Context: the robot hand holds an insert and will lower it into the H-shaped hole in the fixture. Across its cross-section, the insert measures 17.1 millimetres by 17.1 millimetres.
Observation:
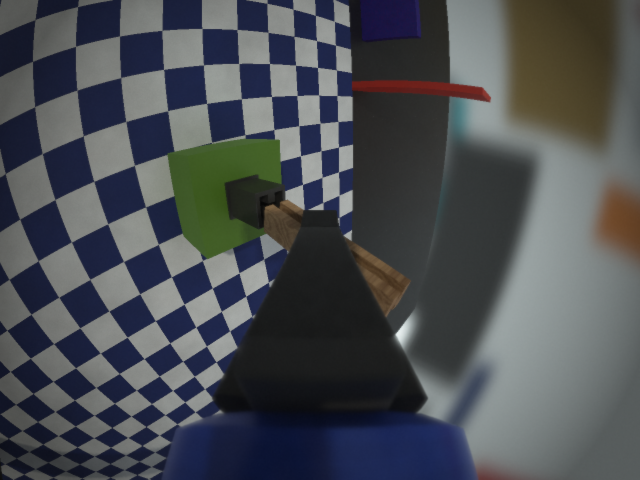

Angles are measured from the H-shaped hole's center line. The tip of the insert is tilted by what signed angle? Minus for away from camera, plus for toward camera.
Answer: +6.7°
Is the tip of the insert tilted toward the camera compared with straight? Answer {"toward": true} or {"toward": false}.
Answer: {"toward": true}
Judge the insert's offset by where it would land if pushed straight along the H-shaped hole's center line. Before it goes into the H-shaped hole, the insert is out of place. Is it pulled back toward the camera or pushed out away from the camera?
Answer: Pushed out
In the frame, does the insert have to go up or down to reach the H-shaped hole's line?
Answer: It has to go up in the frame.
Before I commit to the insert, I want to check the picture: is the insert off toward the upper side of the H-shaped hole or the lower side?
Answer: It's off toward the lower side in the picture.
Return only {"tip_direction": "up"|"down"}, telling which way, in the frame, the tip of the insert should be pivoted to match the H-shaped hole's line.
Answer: {"tip_direction": "down"}
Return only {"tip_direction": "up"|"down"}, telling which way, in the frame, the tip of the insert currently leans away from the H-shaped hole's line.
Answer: {"tip_direction": "up"}
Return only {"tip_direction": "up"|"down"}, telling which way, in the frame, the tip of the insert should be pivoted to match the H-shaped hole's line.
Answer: {"tip_direction": "down"}
